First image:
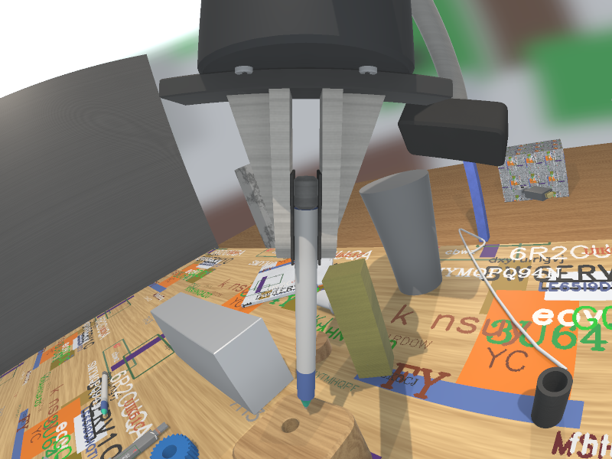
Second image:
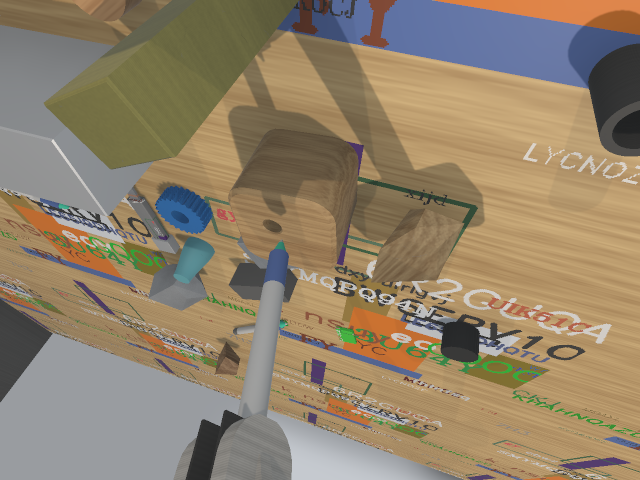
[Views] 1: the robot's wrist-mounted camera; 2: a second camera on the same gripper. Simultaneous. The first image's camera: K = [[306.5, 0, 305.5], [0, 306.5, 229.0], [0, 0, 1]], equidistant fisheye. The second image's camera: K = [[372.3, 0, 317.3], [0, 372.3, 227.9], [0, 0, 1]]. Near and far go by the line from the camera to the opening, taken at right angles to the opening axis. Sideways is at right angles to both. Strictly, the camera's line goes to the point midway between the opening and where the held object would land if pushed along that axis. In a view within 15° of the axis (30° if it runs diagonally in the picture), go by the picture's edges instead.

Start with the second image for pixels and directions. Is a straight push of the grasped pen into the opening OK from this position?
Not yet. Tilt the grasped pen's back end 9.4° left and 17.9° farther from the camera, pivoting on its leading end. Move the grasped pen 6.0 mm left and 9.9 mm farther from the camera. Then guide it straight in.
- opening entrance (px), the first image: (289, 424)
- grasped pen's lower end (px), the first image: (306, 408)
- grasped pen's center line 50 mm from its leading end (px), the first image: (306, 313)
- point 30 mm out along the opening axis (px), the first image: (262, 382)
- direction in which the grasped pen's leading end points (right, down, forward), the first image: [0.00, 0.96, 0.26]
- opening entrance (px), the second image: (271, 227)
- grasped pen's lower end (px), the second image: (281, 239)
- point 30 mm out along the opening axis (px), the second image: (242, 287)
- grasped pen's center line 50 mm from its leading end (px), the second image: (262, 354)
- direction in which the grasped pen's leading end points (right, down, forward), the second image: [0.04, -0.64, 0.77]
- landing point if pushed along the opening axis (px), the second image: (290, 221)
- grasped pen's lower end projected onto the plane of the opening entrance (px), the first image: (313, 420)
